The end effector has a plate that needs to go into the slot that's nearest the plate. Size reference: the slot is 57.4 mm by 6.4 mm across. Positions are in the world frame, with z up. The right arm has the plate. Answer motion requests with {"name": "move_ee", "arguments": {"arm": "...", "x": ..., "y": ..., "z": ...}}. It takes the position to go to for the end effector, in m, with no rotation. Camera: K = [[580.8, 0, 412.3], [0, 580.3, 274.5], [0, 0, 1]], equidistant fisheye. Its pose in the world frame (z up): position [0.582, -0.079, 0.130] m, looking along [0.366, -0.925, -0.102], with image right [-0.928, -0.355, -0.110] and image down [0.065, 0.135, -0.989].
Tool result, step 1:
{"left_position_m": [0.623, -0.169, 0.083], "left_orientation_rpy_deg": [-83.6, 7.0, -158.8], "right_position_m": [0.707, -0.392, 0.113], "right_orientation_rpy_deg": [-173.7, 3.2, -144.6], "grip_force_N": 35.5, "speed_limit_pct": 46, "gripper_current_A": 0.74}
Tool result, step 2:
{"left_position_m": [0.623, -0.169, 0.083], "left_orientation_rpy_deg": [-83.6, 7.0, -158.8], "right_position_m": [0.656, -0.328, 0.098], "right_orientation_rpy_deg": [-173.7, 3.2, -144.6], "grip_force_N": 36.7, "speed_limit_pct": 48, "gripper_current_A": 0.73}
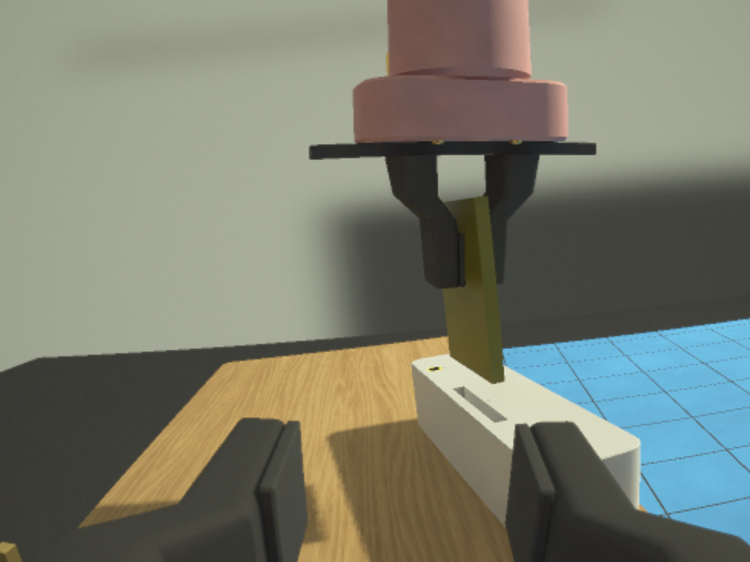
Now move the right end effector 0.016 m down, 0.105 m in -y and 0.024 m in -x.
{"name": "move_ee", "arguments": {"arm": "right", "x": 0.632, "y": -0.433, "z": 0.082}}

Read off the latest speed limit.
48%

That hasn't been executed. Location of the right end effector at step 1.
[0.707, -0.392, 0.113]
